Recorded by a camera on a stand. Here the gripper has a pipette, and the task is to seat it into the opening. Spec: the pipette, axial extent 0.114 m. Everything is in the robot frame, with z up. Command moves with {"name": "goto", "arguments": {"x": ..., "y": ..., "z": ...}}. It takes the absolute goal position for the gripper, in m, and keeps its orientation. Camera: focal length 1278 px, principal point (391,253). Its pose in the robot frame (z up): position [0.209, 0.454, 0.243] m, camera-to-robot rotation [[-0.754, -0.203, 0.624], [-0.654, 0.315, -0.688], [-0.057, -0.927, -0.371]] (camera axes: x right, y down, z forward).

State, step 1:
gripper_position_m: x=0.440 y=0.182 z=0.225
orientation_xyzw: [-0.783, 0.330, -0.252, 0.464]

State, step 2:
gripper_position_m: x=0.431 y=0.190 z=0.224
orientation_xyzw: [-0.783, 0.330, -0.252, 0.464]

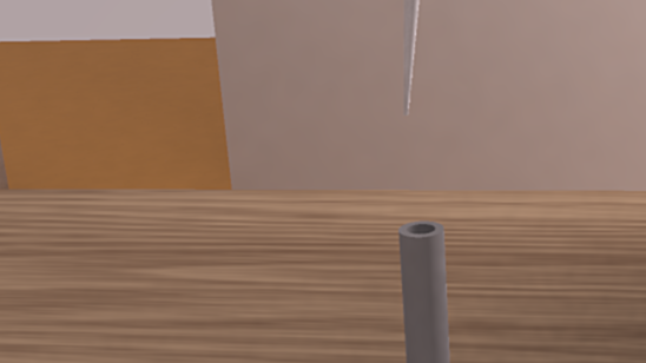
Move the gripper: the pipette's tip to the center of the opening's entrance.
{"name": "goto", "arguments": {"x": 0.432, "y": 0.185, "z": 0.190}}
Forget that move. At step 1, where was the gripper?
x=0.440 y=0.182 z=0.225
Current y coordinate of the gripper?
0.190
